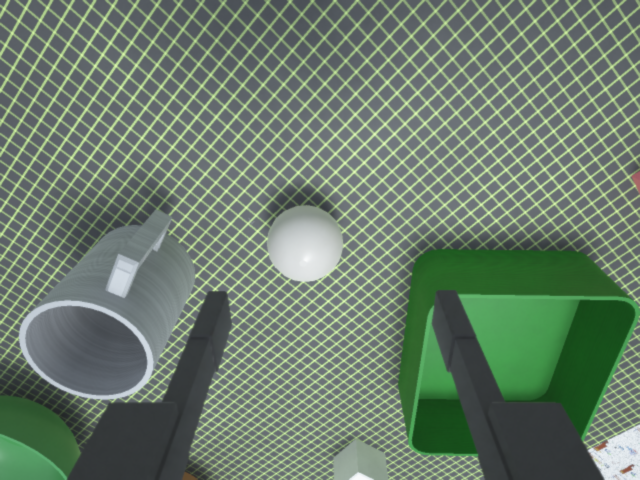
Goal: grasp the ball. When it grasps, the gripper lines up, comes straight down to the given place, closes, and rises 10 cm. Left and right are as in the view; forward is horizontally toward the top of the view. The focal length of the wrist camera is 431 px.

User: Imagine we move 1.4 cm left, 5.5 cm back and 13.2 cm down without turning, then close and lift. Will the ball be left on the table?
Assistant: No

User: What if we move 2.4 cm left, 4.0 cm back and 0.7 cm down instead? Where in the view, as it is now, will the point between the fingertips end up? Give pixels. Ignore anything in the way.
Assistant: (272, 374)

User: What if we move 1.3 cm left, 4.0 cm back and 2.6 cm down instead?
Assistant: (301, 343)

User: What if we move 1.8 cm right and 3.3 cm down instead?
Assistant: (372, 259)

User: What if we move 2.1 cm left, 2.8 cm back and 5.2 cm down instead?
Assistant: (286, 287)

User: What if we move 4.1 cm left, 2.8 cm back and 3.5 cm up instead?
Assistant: (201, 446)

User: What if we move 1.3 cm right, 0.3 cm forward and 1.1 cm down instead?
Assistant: (367, 284)

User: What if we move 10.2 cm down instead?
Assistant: (330, 196)

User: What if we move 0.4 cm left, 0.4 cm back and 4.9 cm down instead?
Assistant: (322, 249)
